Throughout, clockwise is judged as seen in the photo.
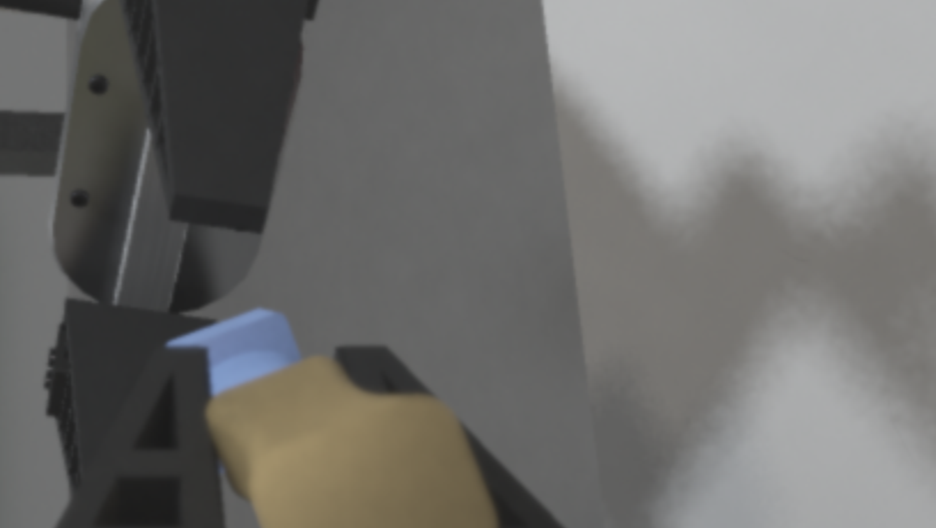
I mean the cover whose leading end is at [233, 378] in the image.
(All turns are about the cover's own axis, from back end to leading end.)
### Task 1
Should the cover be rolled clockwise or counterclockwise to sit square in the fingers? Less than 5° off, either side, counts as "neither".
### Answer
clockwise

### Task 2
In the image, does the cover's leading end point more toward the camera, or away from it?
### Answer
away
